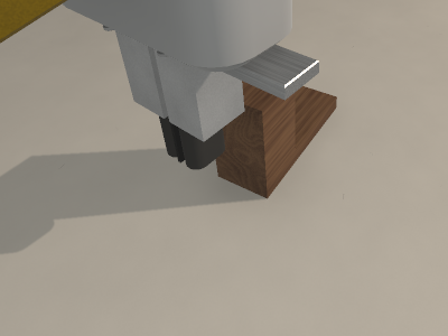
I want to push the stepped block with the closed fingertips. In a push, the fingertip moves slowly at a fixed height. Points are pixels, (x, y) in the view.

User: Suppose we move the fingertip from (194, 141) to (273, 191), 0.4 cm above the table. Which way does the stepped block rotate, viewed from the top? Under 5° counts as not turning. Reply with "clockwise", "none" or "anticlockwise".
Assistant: anticlockwise

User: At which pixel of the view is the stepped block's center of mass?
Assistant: (265, 126)

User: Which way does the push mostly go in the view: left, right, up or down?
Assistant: right
